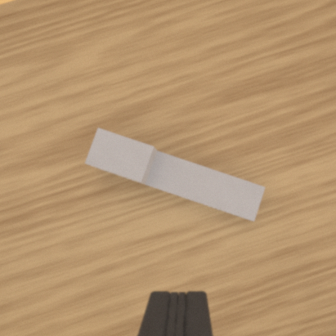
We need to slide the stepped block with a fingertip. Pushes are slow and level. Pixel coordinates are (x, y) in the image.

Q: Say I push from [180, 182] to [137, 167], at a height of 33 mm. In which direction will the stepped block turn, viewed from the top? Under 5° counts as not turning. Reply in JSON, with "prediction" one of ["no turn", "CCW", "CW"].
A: {"prediction": "no turn"}
